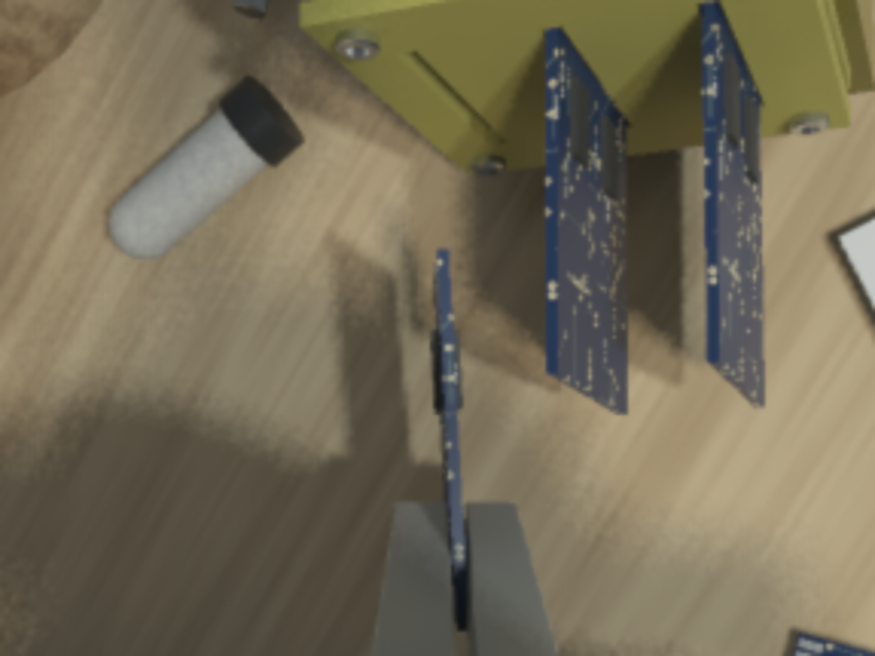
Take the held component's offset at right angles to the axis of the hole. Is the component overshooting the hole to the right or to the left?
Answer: left
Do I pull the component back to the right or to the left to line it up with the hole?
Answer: right
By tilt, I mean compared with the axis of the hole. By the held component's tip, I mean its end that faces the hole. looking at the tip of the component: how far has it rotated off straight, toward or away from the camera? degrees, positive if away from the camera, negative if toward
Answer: -7°
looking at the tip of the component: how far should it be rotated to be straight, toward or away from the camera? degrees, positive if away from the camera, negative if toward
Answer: +7°
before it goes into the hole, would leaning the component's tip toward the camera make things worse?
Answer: yes
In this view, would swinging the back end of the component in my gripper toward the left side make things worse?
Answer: No
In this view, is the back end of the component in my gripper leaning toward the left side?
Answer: No
